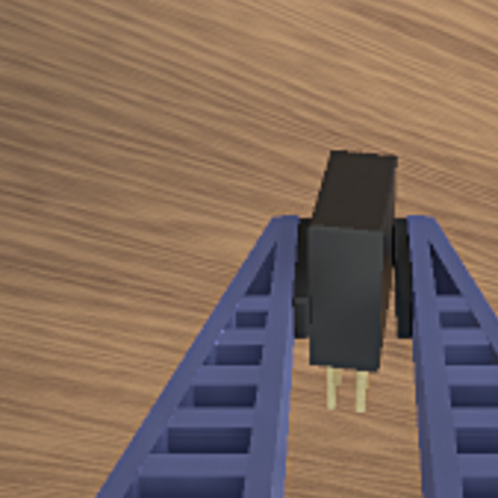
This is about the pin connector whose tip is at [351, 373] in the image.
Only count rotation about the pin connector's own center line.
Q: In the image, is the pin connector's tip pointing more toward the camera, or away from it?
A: Away
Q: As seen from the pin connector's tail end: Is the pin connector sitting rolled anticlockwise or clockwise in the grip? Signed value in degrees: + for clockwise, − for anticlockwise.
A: 8
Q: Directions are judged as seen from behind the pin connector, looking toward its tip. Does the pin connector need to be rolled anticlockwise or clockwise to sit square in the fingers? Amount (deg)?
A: Anticlockwise, 8°
